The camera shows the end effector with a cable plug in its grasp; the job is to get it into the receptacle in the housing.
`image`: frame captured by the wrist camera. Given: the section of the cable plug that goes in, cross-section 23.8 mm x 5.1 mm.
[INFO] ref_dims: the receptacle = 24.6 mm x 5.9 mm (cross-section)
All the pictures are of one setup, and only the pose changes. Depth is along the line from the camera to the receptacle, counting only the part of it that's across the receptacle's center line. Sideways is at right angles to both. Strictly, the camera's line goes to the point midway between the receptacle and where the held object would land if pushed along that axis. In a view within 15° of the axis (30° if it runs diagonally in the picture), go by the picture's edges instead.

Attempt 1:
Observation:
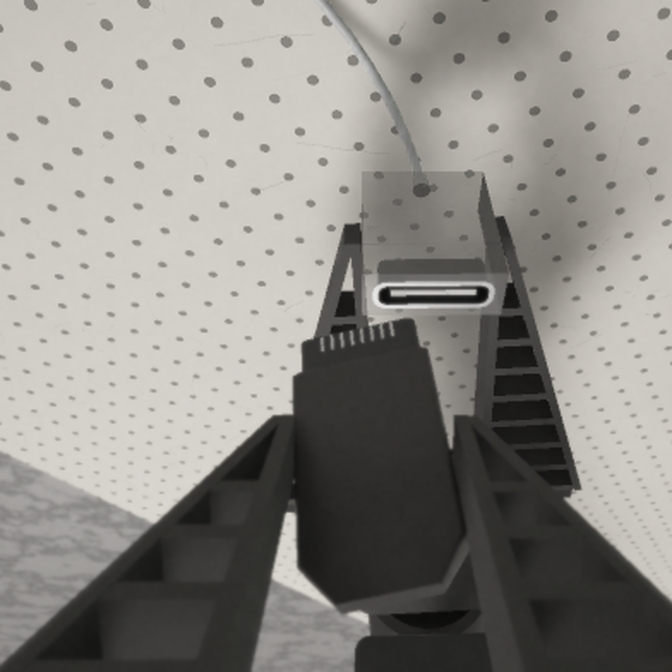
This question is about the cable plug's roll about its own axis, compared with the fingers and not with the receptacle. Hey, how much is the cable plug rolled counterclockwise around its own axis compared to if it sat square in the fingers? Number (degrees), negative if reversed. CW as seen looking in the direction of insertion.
+12
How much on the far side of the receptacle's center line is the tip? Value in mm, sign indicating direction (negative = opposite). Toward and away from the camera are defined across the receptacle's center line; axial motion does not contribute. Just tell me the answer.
-1.9
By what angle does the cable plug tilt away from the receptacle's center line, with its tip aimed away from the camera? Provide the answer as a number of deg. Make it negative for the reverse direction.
-3
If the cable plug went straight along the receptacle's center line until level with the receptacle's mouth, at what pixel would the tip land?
(358, 293)
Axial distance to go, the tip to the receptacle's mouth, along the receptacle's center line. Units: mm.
12.0 mm

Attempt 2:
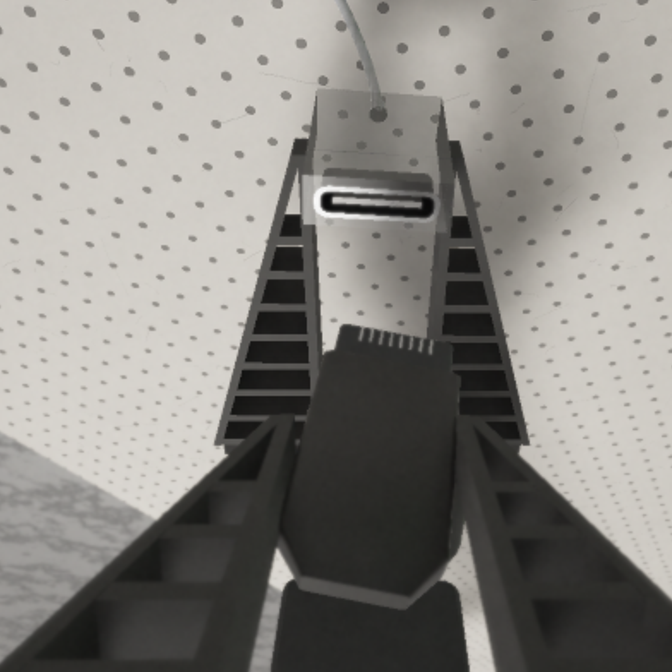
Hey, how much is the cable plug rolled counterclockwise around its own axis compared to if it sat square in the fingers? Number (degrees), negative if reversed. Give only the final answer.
-6
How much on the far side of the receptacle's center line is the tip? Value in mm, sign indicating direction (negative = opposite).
+18.9
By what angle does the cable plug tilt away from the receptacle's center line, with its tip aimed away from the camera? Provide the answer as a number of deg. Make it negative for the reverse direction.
+1
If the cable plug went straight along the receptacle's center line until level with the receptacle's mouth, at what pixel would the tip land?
(394, 269)
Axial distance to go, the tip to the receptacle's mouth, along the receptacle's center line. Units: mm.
21.8 mm

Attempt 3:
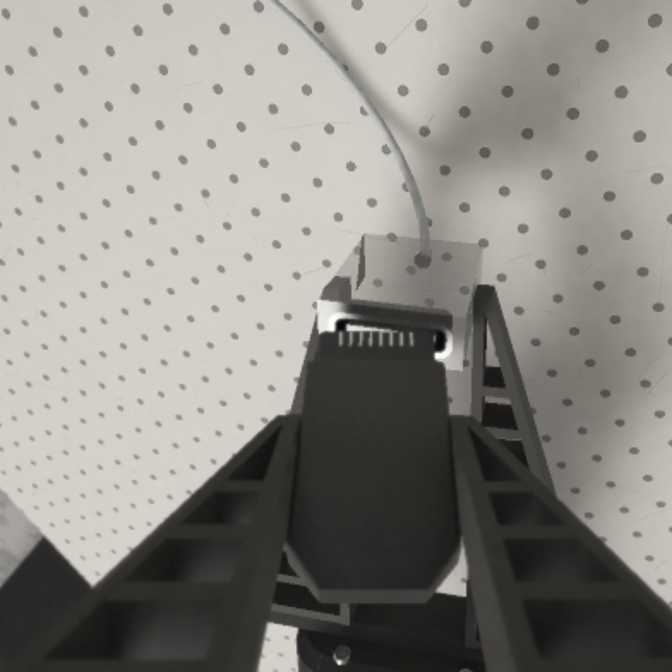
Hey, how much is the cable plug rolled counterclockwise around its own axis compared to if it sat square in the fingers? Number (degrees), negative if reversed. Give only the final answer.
0
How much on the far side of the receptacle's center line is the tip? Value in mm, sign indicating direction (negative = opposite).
-0.1
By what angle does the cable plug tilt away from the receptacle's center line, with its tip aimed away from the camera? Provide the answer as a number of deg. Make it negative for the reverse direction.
-12
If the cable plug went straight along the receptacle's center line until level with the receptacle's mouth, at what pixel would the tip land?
(380, 330)
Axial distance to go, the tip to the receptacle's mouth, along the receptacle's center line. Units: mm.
3.4 mm

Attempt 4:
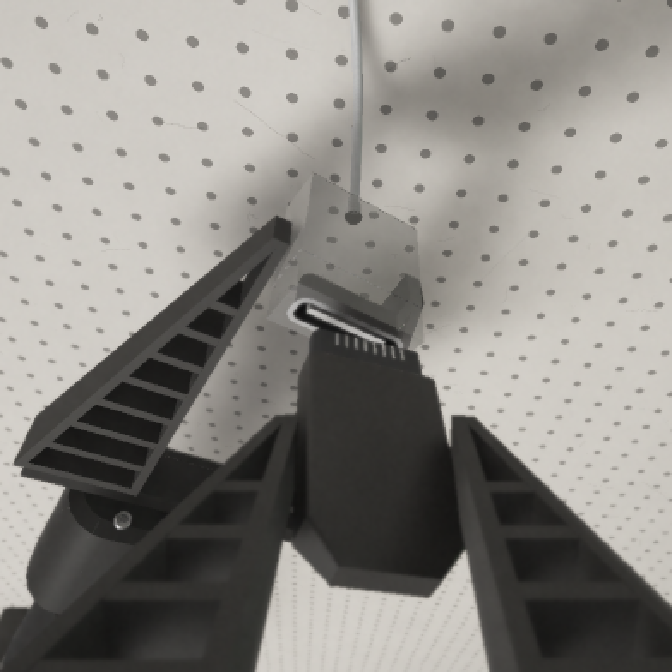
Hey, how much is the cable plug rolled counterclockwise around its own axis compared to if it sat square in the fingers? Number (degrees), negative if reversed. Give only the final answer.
-21
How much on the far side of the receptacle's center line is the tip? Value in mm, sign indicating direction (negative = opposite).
+0.9
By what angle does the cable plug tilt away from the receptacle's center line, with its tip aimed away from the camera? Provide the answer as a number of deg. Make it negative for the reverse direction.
+8
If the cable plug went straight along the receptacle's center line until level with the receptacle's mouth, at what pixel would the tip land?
(365, 333)
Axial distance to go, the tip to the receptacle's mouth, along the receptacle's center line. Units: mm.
4.1 mm

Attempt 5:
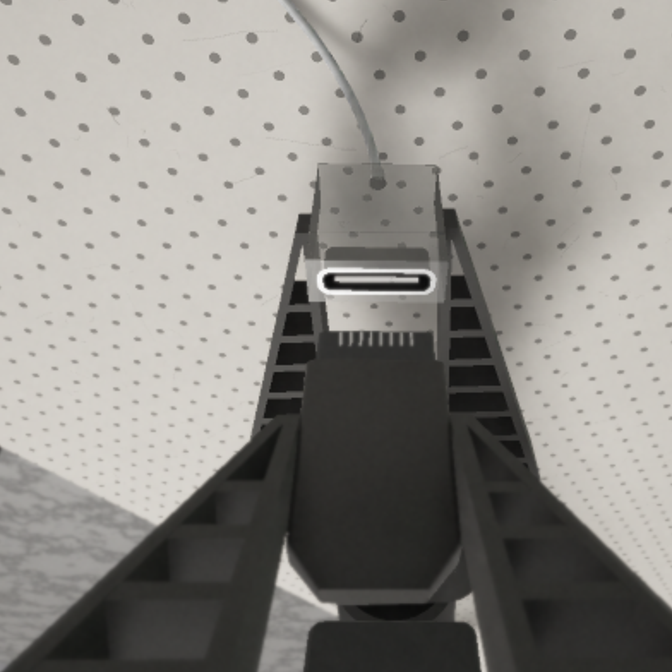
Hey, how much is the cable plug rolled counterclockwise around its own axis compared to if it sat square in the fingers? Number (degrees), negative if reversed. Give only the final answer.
0
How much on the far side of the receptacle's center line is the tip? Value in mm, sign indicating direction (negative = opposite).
0.0
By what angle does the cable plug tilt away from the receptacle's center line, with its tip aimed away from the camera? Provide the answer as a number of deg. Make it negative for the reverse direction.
0
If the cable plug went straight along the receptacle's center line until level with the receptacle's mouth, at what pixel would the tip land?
(376, 281)
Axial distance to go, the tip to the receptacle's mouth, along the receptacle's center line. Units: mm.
16.9 mm

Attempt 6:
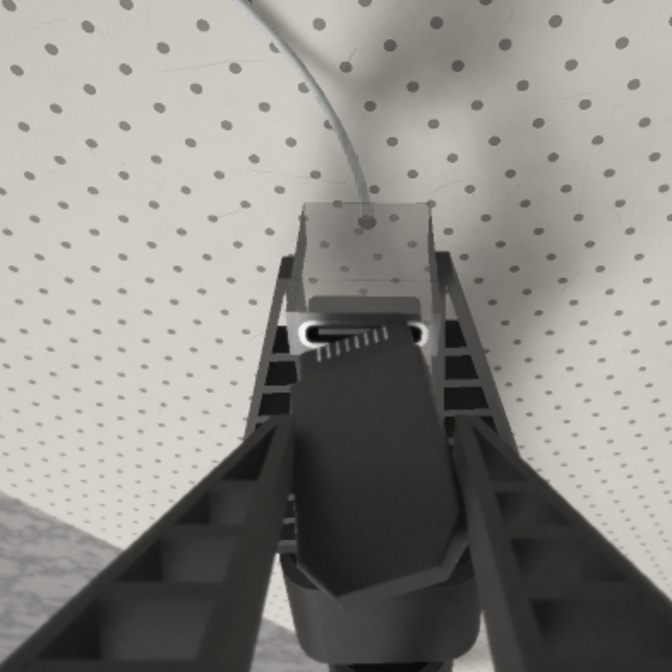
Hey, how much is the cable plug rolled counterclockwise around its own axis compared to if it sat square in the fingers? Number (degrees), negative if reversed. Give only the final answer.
+18
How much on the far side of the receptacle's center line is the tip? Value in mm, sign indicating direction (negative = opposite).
+0.7
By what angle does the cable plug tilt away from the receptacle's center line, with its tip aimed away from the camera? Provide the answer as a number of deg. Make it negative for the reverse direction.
+3
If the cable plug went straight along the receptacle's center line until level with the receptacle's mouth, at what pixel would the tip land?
(355, 336)
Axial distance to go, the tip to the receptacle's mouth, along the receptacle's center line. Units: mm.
1.9 mm

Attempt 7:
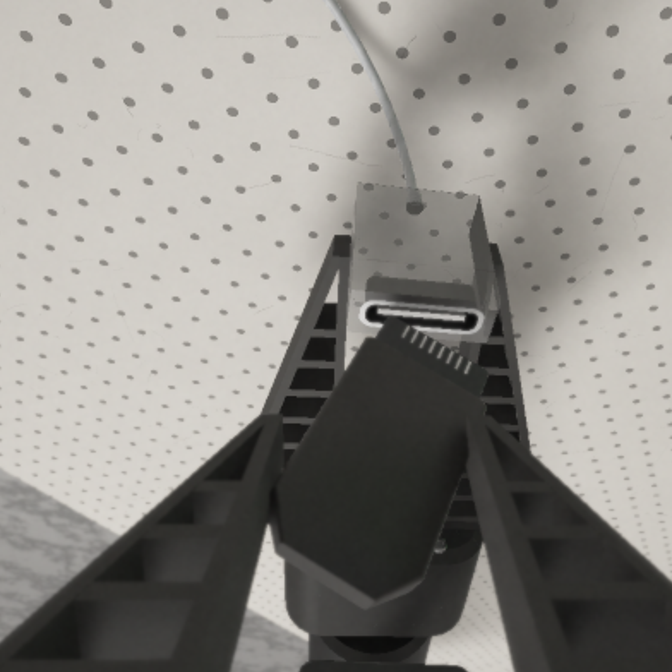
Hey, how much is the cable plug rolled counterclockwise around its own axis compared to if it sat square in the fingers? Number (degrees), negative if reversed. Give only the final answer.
-19
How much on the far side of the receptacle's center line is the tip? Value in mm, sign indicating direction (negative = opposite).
+0.7
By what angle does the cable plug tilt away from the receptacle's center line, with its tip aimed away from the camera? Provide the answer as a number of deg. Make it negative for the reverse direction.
+5
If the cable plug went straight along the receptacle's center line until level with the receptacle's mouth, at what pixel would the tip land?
(433, 319)
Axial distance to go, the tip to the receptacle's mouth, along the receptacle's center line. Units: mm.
8.3 mm
